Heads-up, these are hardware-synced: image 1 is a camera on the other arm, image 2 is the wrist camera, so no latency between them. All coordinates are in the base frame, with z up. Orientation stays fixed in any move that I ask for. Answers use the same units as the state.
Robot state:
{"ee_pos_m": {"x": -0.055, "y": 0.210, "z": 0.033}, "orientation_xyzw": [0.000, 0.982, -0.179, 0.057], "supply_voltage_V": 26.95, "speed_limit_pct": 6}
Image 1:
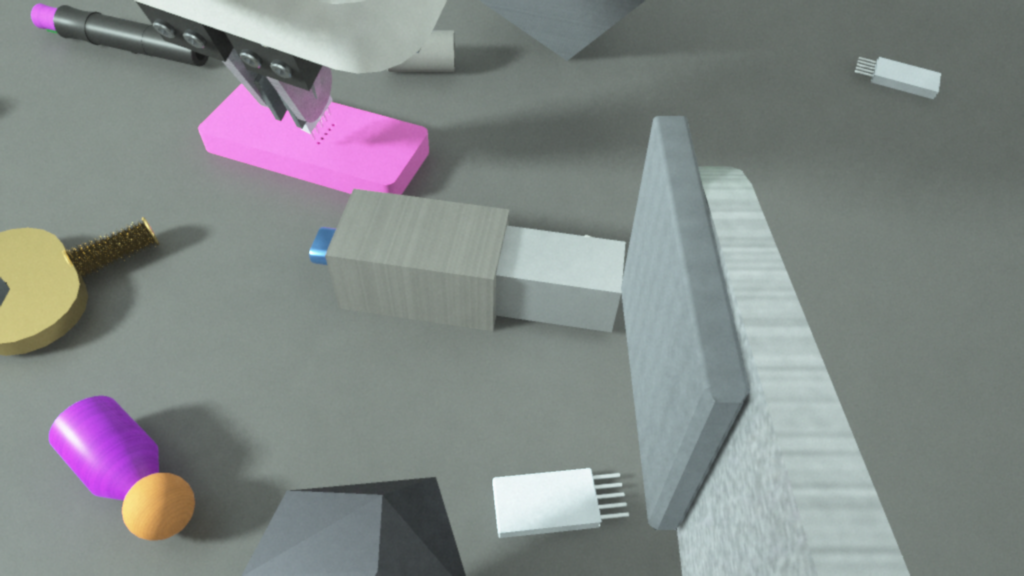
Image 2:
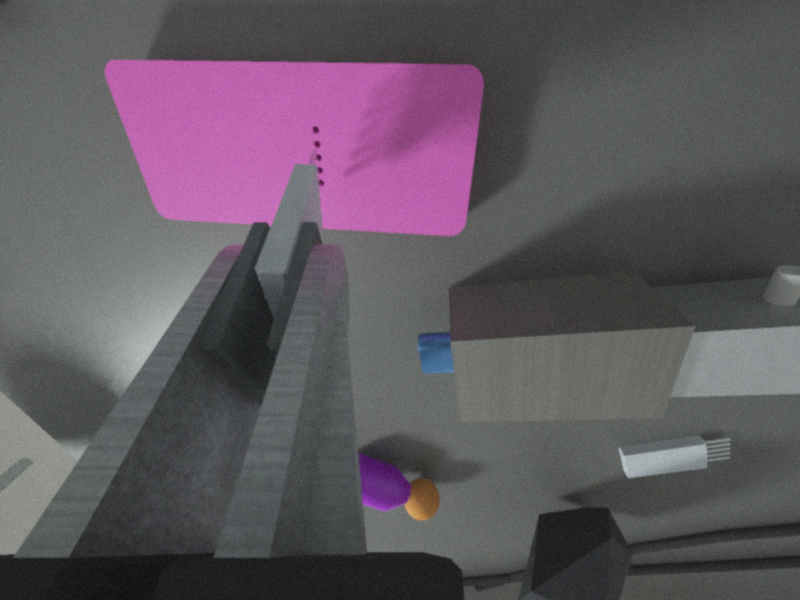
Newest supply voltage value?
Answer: 26.95 V
